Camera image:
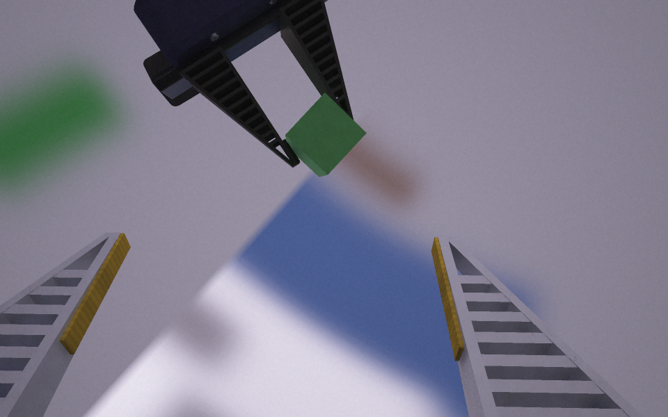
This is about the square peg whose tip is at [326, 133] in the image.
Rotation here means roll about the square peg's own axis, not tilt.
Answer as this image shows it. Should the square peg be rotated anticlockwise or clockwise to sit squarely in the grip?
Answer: Clockwise
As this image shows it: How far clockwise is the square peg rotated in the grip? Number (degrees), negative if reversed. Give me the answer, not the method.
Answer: -14
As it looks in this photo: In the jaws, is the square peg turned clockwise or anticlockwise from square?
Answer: Anticlockwise
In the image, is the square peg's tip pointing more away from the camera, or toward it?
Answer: Toward
